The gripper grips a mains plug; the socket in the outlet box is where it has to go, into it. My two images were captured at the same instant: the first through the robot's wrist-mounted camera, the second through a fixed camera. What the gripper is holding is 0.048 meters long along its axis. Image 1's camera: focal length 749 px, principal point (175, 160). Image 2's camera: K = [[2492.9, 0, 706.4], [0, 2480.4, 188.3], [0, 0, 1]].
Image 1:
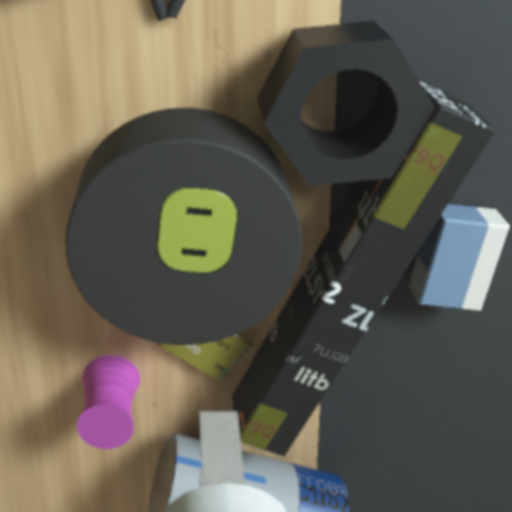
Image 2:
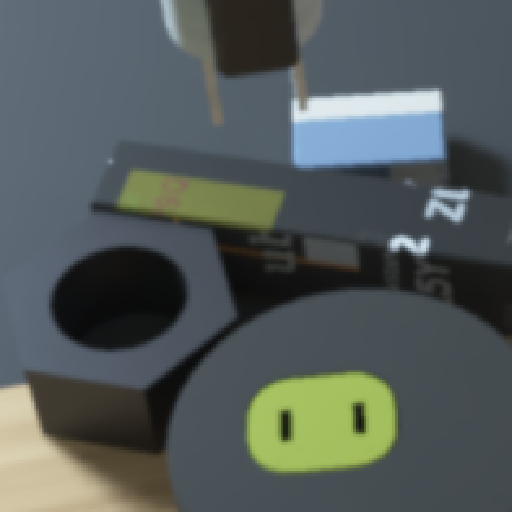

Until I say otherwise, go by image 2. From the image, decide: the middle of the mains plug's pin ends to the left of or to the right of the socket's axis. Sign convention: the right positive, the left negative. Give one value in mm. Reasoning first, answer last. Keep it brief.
Leading end at (258, 104), socket at (322, 421)
Gap along the axis ≈ 79.3 mm
Pushed straight in, it lands at (305, 417)
Its miss has a component of 16.1 px to the left
Scale that way ≈ 5.84 px/mm
Offset = 16.1 / 5.84 = 2.8 mm
Final answer: -2.8
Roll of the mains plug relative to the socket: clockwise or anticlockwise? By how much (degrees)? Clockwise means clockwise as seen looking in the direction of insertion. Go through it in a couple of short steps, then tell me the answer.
Across its leading end, its midline runs from (211, 112) to (306, 97)
Matched to the socket, that would run from (210, 108) to (306, 101)
So it's rolled about 6° anticlockwise
Final answer: Anticlockwise, 6 degrees
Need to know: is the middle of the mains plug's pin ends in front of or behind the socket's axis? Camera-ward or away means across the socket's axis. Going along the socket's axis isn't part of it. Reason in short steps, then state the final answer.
Image 2: leading end at (258, 104), socket at (322, 421)
Image 1: leading end at (217, 442), socket at (196, 232)
Let g be the gap along the axis, d the offset away from image 2's camera, and s the offset to the right in image 2
s ≈ -2.8 mm
In image 2 it looks 48.6 mm out along the axis: 0.6 g + 0.8 d = 48.6
In image 1 it looks 1.7 mm across the axis (right is positive): 1.0 d - 0.08 s = 1.7
Solving: g = 79.0 mm, d = 1.5 mm
Final answer: Behind
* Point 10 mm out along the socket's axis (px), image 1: (197, 251)
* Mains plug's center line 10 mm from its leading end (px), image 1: (220, 488)
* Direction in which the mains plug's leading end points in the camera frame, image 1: [0.00, -0.40, 0.92]
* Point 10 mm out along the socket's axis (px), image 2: (317, 387)
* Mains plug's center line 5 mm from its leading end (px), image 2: (255, 81)
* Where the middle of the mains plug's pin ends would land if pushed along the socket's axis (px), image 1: (202, 223)
